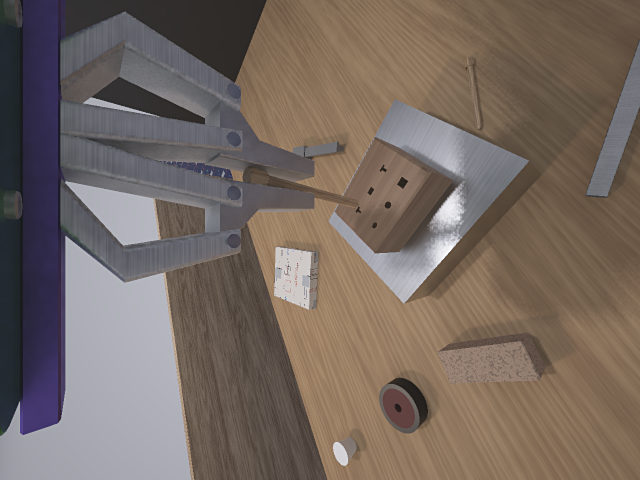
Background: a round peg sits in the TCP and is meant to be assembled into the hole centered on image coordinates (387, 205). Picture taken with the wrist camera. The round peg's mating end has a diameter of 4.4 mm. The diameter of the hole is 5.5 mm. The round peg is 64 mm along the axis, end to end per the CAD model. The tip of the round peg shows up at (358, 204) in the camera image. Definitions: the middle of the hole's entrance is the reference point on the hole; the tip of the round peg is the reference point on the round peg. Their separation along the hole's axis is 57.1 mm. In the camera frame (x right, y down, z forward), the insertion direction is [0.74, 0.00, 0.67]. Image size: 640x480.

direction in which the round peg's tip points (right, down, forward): [0.73, 0.07, 0.68]
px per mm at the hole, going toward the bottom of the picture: 1.4
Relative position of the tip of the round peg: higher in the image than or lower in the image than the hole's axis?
lower
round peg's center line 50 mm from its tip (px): (279, 183)
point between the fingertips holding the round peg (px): (303, 187)
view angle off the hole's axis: 34°
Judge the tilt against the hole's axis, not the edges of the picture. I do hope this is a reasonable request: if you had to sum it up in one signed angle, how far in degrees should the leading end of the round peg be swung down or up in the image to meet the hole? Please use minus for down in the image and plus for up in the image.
+4°
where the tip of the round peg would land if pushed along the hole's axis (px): (411, 212)
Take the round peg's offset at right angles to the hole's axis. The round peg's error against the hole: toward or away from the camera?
Toward
